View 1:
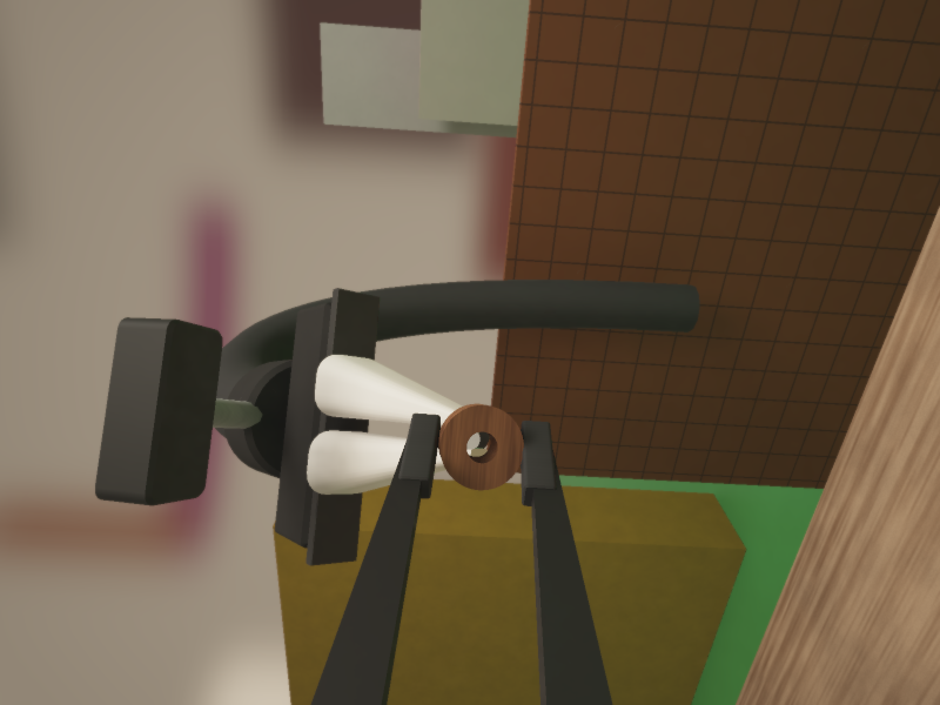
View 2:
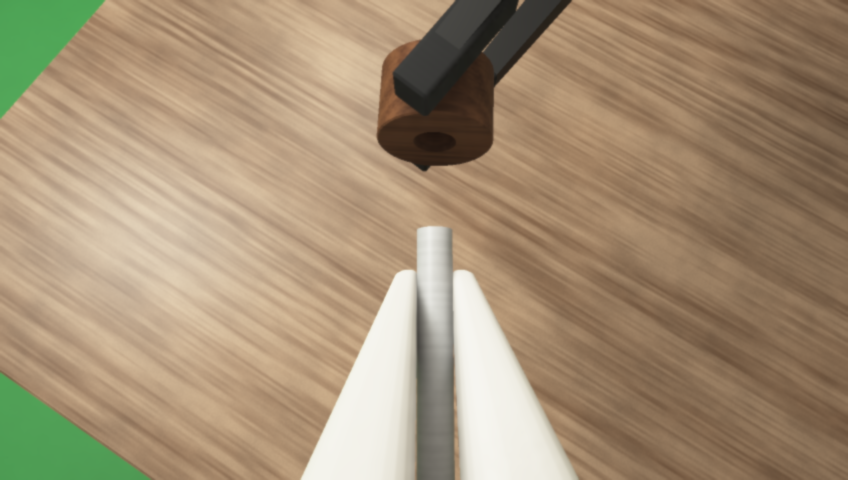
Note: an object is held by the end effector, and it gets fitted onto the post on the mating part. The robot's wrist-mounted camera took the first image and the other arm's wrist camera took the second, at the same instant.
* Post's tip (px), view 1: [469, 439]
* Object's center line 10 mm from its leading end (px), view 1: [480, 445]
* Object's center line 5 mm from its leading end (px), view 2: [435, 119]
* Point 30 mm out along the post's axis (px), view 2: [434, 80]
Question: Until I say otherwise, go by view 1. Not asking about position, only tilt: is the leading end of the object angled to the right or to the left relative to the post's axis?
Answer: Left
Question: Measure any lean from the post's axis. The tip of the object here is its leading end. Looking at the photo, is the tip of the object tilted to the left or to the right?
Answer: To the left.
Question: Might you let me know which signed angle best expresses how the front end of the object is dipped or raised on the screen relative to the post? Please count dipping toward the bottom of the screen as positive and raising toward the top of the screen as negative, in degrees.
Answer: -3°
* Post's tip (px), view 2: [434, 230]
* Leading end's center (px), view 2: [434, 142]
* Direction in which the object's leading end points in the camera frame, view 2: [-0.05, 0.95, -0.29]
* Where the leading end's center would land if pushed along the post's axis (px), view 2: [435, 232]
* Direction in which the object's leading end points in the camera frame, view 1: [-0.09, 0.06, 0.99]
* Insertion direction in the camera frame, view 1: [0.01, 0.12, 0.99]
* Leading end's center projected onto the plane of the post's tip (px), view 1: [476, 440]
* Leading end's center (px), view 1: [476, 442]
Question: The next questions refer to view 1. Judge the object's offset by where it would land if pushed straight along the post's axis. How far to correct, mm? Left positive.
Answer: 2.2 mm
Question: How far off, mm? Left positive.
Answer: -2.2 mm
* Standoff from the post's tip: 18.1 mm
